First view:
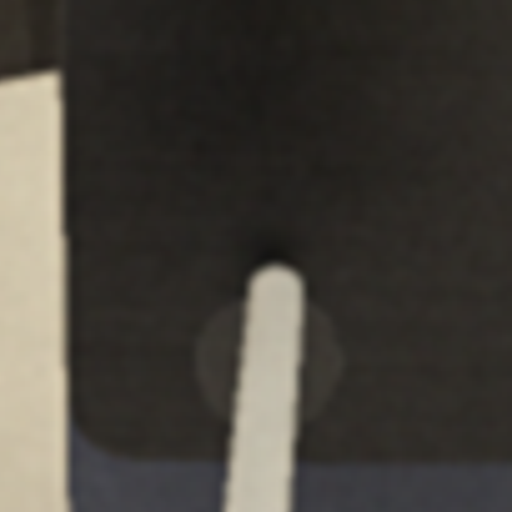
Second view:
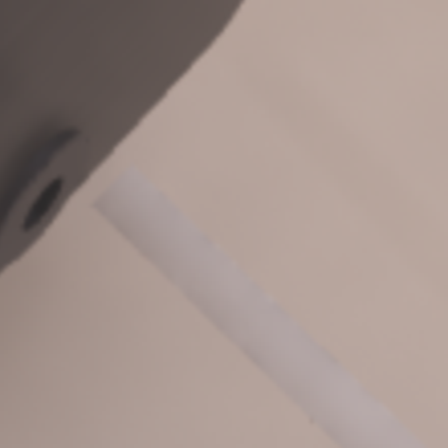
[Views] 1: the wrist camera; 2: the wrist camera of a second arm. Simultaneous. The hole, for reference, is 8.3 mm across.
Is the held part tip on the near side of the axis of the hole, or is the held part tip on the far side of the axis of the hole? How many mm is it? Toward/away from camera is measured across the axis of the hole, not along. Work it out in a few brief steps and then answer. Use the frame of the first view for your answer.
The first view: tip at (276, 291), hole at (268, 365)
The second view: tip at (112, 185), hole at (43, 204)
Let g be the gap along the axis, d the offset away from the first view's camera, and s the offset to the right in the first view
s ≈ 2.0 mm
In the first view it looks -9.4 mm out along the axis: 0.29 g + 0.96 d - 0.01 s = -9.4
In the second view it looks 5.3 mm out along the axis: 0.97 g + 0.23 d + 0.09 s = 5.3
Solving: g = 8.2 mm, d = -12.2 mm
So: 12.2 mm to the near side
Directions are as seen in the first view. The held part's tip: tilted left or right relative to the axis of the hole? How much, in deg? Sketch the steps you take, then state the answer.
Tip at (276, 291)
30 mm back along its center line: (265, 412)
If it were straight, that would be at (284, 358)
The difference has a component of 23.6 px left
At about 8.59 px/mm, that's 23.6 / 8.59 = 2.7 mm
Its rear end leans asin(2.7 / 30) = 5° that way, so its tip points right
So: 5° right
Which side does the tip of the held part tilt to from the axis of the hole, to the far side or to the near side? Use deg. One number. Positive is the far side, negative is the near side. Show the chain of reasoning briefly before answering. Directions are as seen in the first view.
Tip at (276, 291)
30 mm back along its center line: (265, 412)
If it were straight, that would be at (284, 358)
The difference has a component of 53.8 px to the far side
At about 8.2 px/mm, that's 53.8 / 8.2 = 6.6 mm
Its rear end leans asin(6.6 / 30) = 13° that way, so its tip points to the near side
So: -13
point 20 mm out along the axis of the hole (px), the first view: (272, 411)
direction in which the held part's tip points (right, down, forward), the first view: [0.10, -0.59, 0.80]
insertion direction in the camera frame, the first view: [0.04, -0.40, 0.92]
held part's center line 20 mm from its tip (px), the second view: (239, 308)
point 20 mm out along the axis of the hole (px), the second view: (176, 297)
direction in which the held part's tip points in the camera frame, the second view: [-0.69, -0.70, 0.17]
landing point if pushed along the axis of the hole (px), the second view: (56, 146)
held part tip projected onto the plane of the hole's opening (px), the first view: (274, 275)
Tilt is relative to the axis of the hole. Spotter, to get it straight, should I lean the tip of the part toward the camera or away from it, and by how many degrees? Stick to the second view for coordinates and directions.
Away from the camera, 10°
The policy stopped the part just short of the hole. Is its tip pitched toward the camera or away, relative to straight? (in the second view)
Its tip is pitched toward the camera.
